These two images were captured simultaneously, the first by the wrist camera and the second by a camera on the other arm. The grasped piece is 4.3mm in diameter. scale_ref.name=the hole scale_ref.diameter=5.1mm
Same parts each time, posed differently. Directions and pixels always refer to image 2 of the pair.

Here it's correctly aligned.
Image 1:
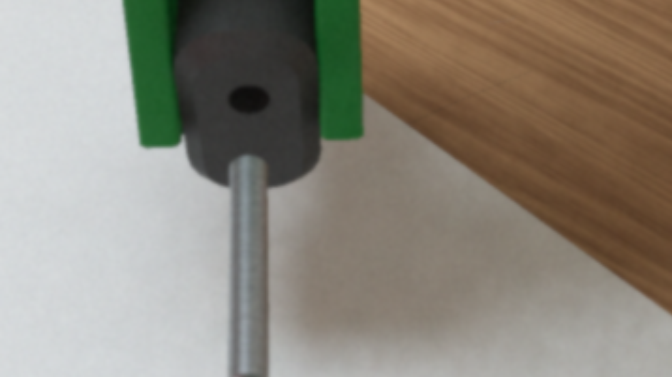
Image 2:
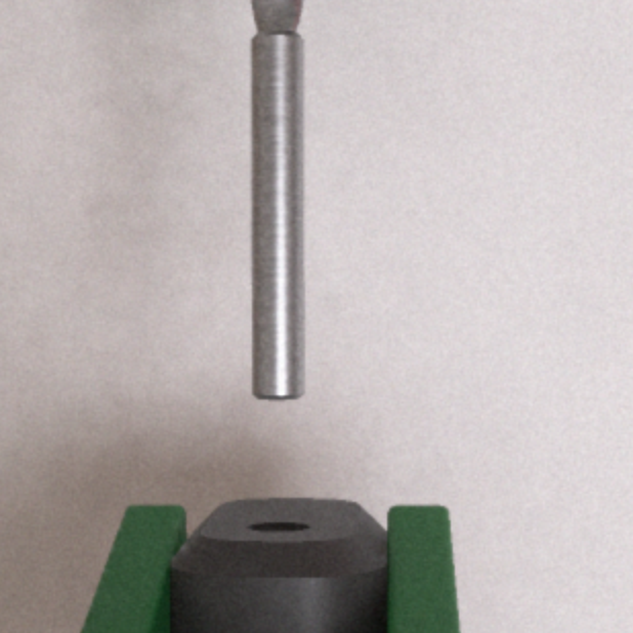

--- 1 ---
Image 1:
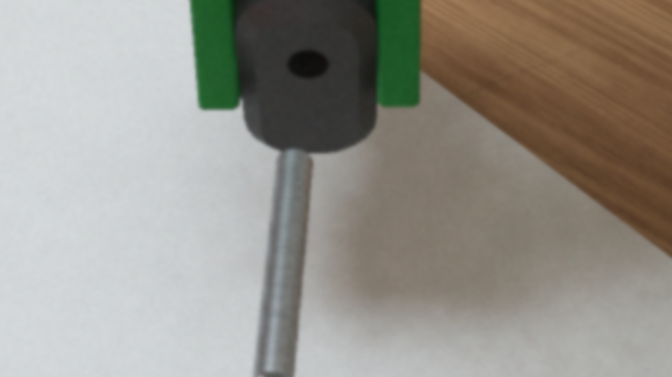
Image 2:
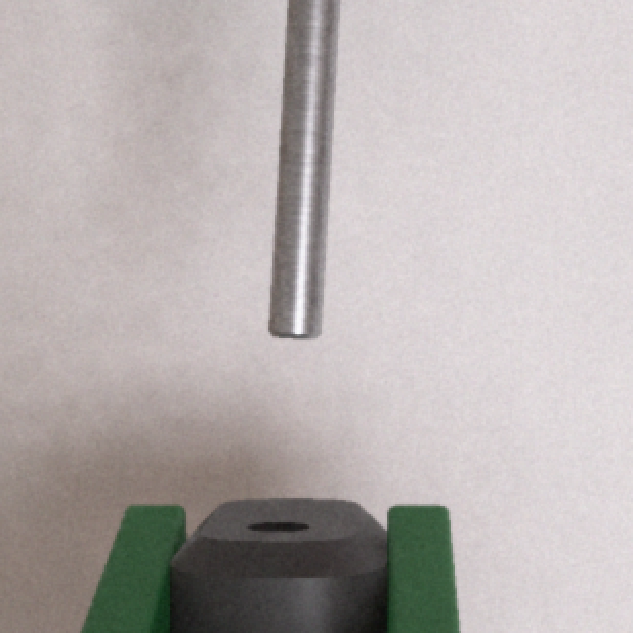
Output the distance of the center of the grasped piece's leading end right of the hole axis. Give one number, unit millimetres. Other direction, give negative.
1
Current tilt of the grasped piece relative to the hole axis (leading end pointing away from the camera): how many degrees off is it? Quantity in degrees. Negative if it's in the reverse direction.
-1
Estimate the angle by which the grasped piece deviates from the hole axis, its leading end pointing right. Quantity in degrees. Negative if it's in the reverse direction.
-4
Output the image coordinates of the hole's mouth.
(278, 527)

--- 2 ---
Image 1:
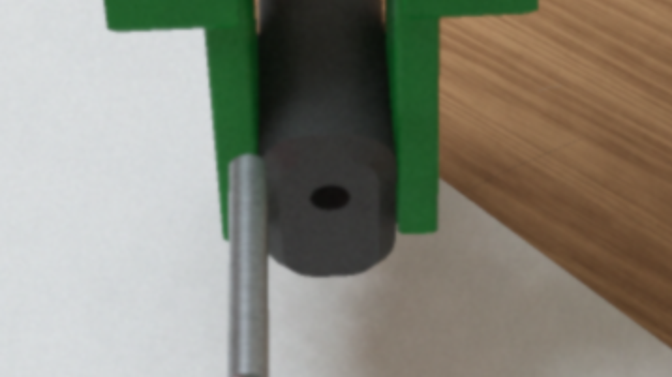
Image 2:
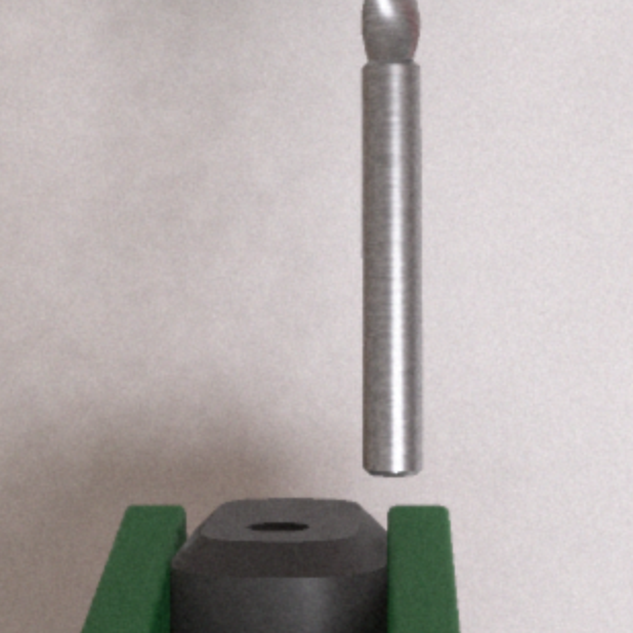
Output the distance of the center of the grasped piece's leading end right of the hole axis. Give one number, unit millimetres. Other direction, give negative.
9
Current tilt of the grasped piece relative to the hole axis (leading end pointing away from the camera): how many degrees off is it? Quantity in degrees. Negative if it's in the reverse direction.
0
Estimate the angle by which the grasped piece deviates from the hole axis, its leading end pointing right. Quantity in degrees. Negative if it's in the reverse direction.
0
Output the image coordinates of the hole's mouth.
(278, 527)

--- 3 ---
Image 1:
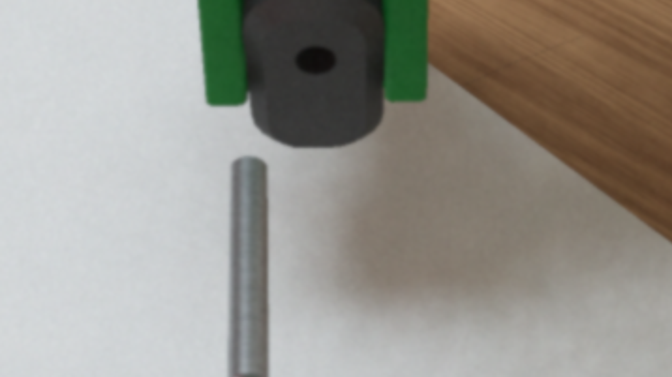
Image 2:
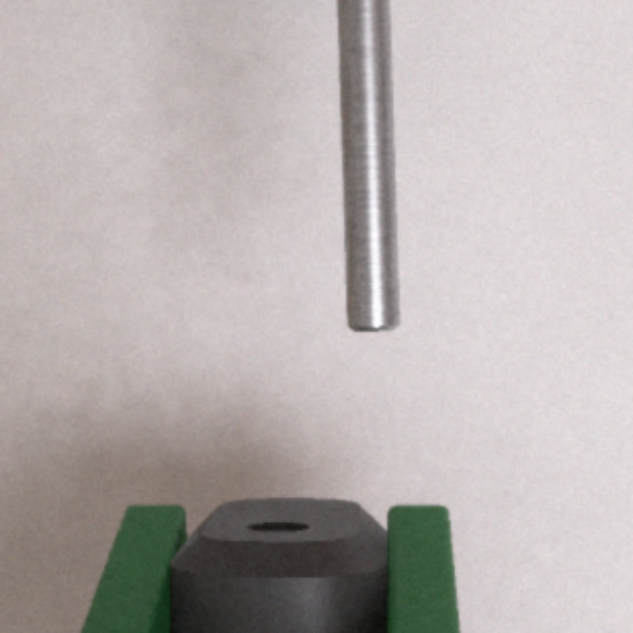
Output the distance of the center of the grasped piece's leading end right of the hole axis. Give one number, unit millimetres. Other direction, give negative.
8
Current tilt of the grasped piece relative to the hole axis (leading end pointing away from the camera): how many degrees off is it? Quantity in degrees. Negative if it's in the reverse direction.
2
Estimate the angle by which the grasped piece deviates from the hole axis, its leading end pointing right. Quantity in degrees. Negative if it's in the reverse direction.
2
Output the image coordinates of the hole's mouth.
(278, 527)
